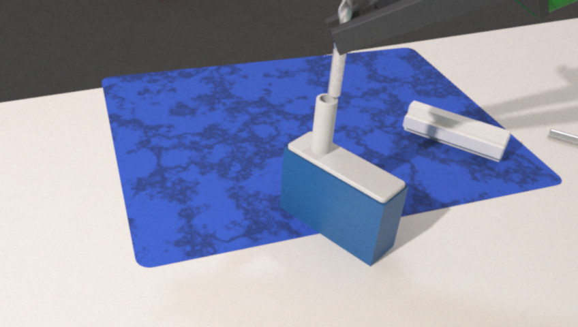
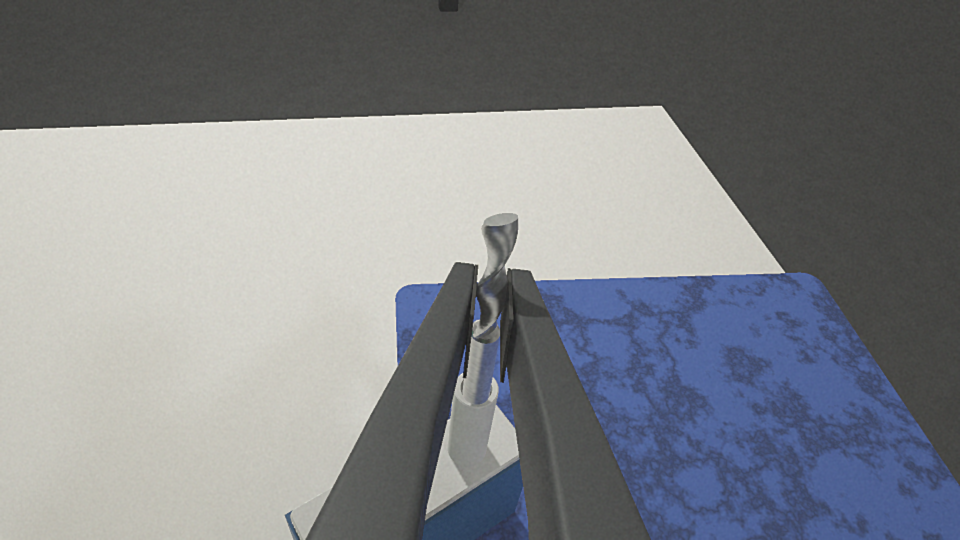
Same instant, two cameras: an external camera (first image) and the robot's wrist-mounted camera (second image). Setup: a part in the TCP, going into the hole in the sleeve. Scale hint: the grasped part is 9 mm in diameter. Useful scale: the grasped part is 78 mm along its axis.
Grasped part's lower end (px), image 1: (333, 94)
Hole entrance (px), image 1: (327, 98)
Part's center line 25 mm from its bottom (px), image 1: (338, 62)
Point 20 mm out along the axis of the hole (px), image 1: (330, 73)
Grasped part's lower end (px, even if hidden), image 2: (475, 394)
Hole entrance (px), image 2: (476, 387)
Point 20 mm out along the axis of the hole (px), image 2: (481, 353)
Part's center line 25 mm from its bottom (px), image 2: (482, 349)
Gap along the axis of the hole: 3.0 mm
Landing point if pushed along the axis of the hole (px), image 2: (475, 398)
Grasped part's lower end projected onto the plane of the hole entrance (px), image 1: (333, 98)
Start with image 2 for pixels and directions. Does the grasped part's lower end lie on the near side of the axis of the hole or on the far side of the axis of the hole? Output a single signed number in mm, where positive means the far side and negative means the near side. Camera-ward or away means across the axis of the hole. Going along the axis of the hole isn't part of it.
-4.3
